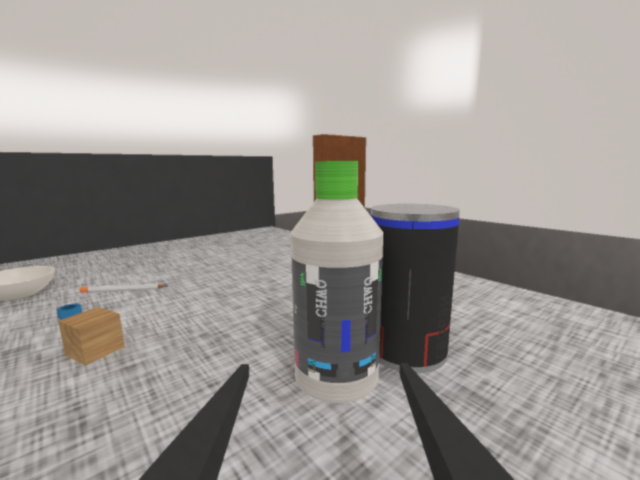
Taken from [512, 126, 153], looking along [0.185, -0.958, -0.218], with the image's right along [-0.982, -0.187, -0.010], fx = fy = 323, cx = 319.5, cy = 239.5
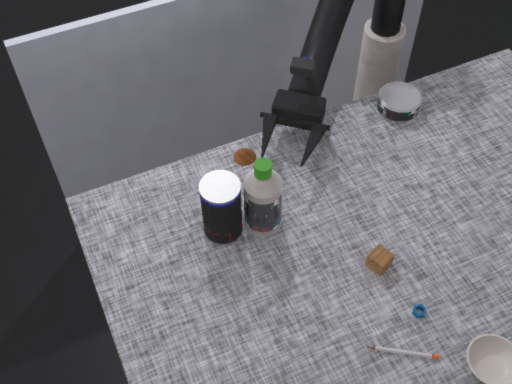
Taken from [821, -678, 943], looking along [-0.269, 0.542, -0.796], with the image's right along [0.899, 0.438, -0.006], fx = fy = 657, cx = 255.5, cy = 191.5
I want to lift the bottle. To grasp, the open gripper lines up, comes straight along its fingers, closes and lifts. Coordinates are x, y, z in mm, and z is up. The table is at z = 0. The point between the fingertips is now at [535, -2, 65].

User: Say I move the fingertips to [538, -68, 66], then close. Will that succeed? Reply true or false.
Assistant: false

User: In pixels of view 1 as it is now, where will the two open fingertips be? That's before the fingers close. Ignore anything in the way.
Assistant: [284, 306] and [389, 305]

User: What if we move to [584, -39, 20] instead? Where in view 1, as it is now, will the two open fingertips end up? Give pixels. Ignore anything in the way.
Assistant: [202, 388] and [311, 388]

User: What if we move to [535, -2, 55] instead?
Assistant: [250, 388] and [398, 387]

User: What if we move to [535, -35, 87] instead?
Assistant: [271, 294] and [398, 294]

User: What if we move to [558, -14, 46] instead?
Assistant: [217, 383] and [350, 382]
